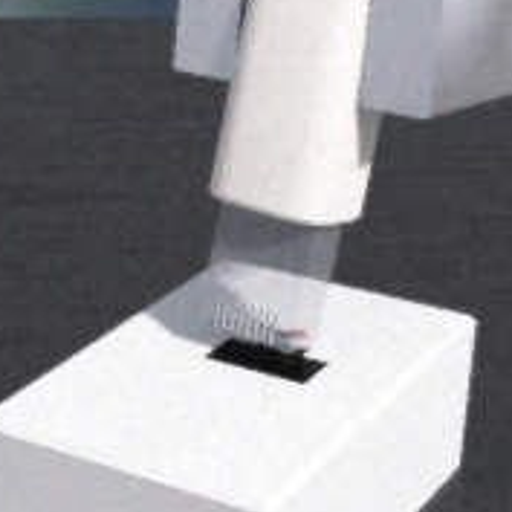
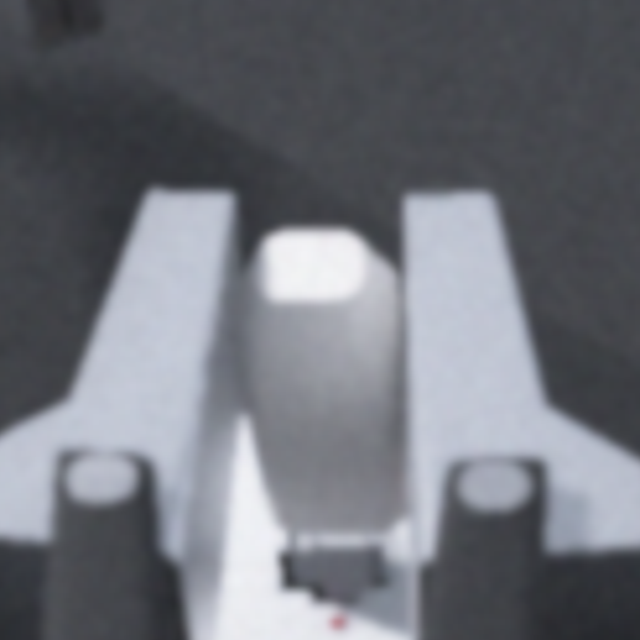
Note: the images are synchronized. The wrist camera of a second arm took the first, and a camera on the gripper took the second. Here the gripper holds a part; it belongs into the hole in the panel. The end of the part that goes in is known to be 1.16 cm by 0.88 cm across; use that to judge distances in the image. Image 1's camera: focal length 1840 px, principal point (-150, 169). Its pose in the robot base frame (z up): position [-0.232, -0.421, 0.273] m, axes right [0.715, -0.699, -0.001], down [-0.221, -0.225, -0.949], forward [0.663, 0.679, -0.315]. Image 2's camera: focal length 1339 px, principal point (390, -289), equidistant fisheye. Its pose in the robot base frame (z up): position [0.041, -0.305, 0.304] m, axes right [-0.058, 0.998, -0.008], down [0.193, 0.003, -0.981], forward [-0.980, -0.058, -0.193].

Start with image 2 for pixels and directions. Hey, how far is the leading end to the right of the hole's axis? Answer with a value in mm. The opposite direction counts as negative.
1.9
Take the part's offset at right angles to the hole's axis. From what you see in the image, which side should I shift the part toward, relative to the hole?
The left
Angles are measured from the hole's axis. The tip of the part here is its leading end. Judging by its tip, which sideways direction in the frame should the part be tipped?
Left
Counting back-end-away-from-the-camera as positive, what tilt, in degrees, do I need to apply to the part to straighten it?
10.6 degrees
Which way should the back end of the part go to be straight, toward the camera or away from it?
Away from the camera, by 10.6°.
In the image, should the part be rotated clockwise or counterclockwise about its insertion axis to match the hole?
counterclockwise
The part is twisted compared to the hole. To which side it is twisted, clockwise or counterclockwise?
Clockwise
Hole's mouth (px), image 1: (265, 360)
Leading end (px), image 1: (256, 334)
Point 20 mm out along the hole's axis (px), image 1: (278, 192)
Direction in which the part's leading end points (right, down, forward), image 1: [-0.16, 0.97, 0.21]
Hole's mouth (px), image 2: (332, 568)
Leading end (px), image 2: (349, 560)
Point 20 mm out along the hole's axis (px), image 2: (326, 441)
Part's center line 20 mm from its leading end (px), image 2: (335, 457)
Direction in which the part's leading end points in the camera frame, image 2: [0.05, 0.93, 0.37]
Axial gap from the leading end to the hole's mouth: 2.3 mm
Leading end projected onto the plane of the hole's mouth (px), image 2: (349, 574)
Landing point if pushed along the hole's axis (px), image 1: (254, 353)
